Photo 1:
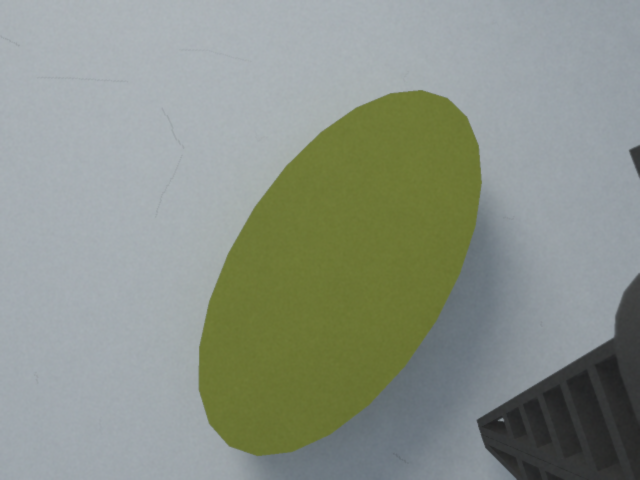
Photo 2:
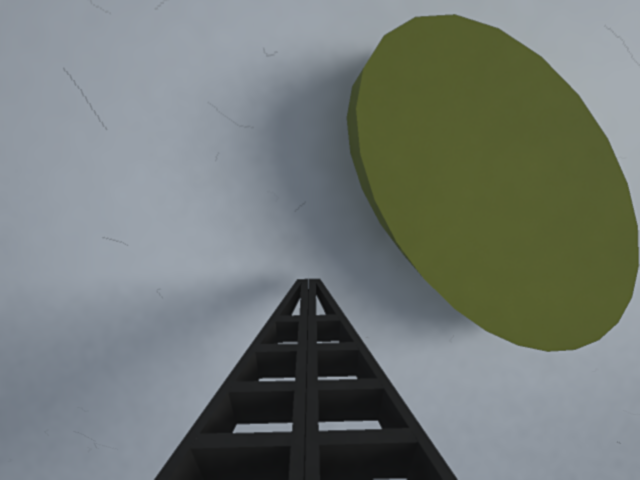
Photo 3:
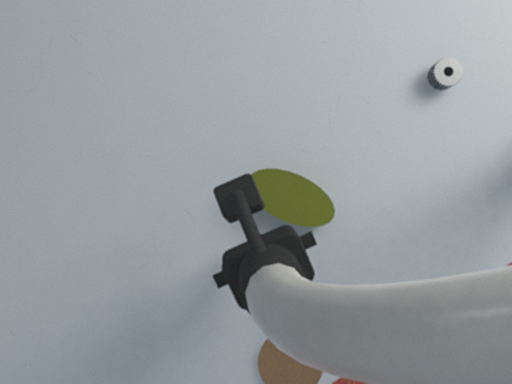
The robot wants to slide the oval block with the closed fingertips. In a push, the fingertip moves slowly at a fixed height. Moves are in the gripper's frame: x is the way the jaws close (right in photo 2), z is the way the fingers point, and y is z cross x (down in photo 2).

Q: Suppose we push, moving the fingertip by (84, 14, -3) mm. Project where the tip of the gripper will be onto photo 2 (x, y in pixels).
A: (523, 314)

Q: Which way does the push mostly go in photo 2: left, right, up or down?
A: right

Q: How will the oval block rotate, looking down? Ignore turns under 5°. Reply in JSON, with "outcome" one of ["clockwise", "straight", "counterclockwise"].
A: {"outcome": "counterclockwise"}
